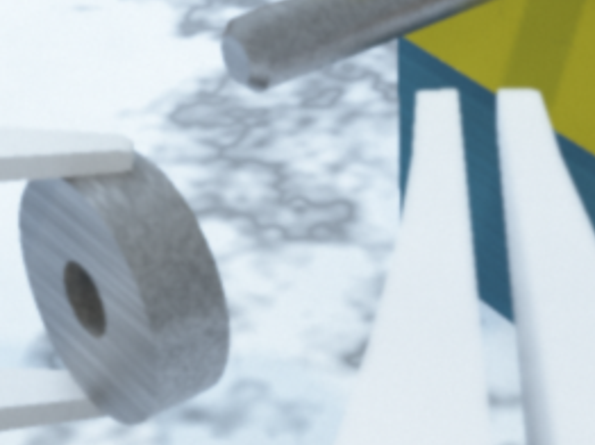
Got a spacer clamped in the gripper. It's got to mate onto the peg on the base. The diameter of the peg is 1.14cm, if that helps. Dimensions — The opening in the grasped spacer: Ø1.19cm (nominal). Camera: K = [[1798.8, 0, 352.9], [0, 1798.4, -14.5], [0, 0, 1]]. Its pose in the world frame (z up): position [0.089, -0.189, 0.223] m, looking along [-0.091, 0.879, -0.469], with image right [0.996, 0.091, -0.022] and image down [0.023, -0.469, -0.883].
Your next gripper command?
Shift the spacer 23 mm toward the top of the picture and 26 mm to the near side. Then guide it straight on.
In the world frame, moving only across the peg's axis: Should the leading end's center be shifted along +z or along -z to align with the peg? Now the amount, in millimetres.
34 mm +z
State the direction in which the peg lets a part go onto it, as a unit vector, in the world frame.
[0.74, 0.67, 0.00]
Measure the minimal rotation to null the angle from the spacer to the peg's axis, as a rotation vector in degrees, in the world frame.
[1, -1, -1]
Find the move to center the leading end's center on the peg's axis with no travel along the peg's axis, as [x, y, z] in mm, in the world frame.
[4.5, -4.9, 34.5]
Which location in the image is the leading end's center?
(157, 267)
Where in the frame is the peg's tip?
(235, 59)
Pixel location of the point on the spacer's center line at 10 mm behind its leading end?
(98, 293)
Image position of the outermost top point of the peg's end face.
(225, 35)
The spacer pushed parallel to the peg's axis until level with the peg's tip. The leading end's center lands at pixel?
(222, 238)
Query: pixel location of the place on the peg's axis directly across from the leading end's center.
(164, 86)
